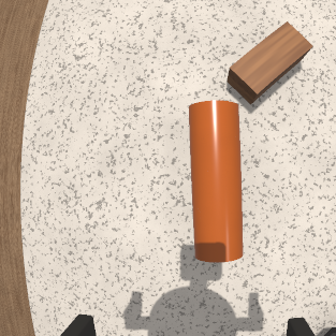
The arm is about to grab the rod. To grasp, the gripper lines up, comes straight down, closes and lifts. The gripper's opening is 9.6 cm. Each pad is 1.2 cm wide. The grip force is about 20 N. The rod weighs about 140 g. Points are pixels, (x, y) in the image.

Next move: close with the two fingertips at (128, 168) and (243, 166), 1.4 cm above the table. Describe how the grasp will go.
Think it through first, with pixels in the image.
Way in: clear.
The fingers overlap it by 2.6 cm from their tips.
Width at the pads: 3.9 cm
Once gripped, the pads press on it head-on.
Weight: about 140 g
Center of mass: (216, 181), 1.2 cm horizontally from the middle of where it's gripped
The pads can hold that.
Answer: It's held firmly, and lifts cleanly.
